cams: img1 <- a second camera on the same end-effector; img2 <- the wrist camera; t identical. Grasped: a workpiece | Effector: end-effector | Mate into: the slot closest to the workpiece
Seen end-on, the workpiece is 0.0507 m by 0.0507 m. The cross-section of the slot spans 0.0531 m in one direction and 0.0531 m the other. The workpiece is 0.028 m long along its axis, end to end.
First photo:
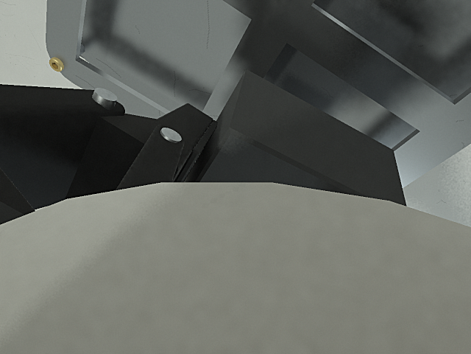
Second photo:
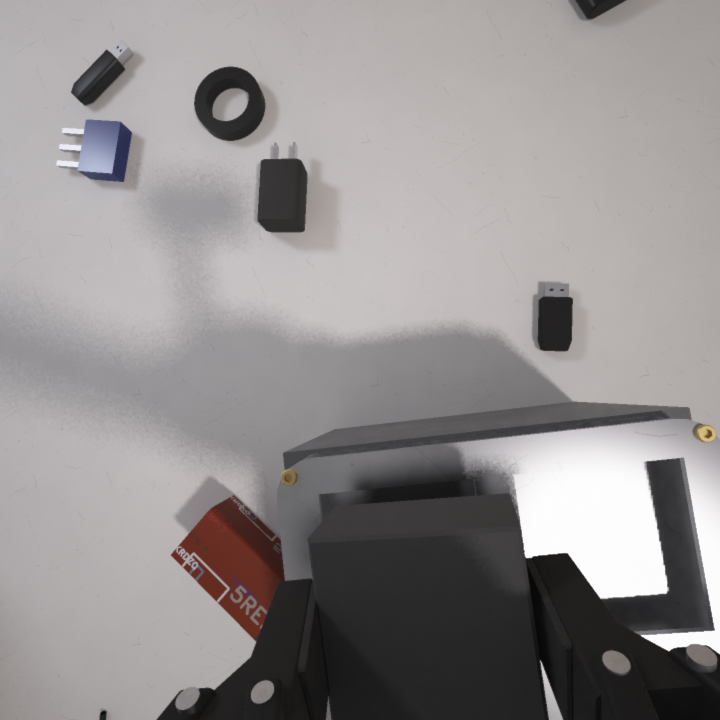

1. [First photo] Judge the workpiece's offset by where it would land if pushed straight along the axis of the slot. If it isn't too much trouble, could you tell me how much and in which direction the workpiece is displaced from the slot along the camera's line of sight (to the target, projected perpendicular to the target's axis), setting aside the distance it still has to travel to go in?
2.1 mm toward the camera
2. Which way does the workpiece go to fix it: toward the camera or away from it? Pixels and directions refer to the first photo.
Away from the camera, 2.1 mm.
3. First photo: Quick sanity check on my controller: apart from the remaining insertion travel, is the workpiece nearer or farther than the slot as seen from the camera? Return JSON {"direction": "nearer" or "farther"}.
{"direction": "nearer"}
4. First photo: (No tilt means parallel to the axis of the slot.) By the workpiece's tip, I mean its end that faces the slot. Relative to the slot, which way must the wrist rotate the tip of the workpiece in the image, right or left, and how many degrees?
Right, 7.3 degrees
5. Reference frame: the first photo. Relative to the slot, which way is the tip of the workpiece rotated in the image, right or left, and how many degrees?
Left, 7.3 degrees
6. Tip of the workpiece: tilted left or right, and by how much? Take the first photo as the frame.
Left by 7.3°
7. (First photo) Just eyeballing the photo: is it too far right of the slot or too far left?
It's too far left.
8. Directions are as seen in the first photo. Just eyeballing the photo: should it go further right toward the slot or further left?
It should go further right.
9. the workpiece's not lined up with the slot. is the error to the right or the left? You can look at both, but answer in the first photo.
to the left
